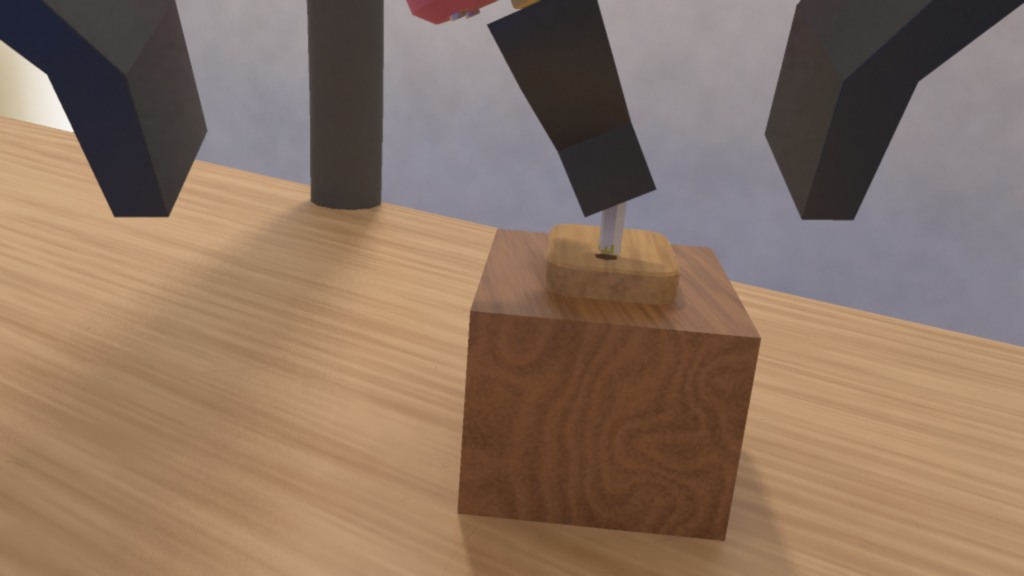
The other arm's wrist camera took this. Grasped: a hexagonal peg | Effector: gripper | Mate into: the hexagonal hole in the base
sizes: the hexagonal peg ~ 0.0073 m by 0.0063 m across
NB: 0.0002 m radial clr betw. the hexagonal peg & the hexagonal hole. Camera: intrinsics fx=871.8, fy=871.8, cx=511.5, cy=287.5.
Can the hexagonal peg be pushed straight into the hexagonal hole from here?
Not yet. Twist the hexagonal peg 11° clockwise, as seen from its back end. Shift the hexagonal peg 0.1 cm to the left and 0.2 cm nearer to the camera. Then push it straight in.
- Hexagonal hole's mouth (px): (606, 256)
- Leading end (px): (609, 251)
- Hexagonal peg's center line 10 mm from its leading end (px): (612, 220)
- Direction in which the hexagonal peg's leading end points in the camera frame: [-0.07, 0.94, 0.33]
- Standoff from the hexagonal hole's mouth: 0.1 cm
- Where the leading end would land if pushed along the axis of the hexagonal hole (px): (608, 255)
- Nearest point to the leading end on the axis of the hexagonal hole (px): (606, 252)
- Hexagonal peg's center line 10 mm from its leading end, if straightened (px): (612, 219)
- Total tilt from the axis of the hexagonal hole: 1°
